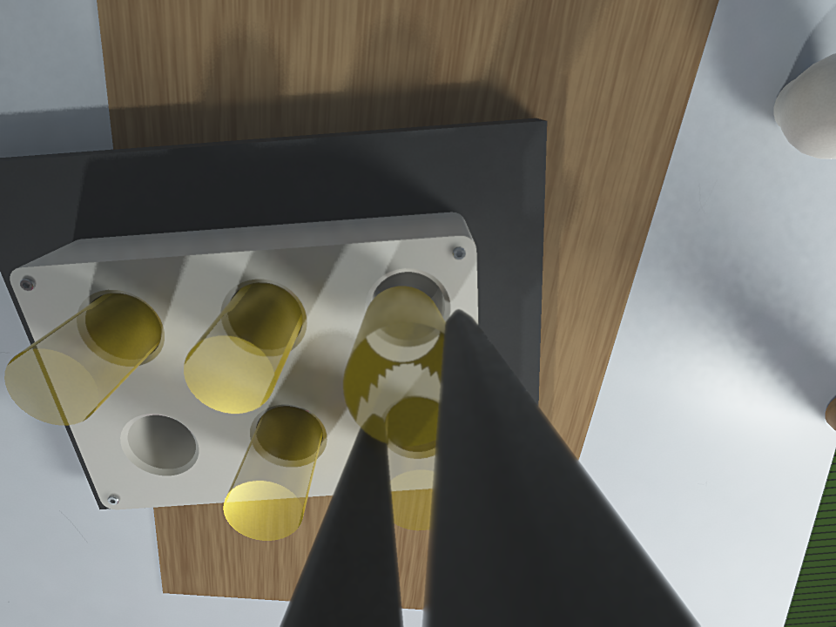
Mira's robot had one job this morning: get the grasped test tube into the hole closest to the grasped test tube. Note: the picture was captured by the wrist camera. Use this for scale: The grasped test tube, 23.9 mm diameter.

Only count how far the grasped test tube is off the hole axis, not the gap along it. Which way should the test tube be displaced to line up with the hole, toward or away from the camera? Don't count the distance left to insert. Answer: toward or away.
toward
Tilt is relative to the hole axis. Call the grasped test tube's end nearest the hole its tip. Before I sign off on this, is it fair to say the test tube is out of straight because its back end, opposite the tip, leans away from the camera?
No
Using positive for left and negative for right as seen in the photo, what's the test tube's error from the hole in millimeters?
+2 mm
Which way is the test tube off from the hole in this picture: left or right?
left
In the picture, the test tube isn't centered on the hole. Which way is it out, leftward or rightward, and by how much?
Leftward, 2 mm
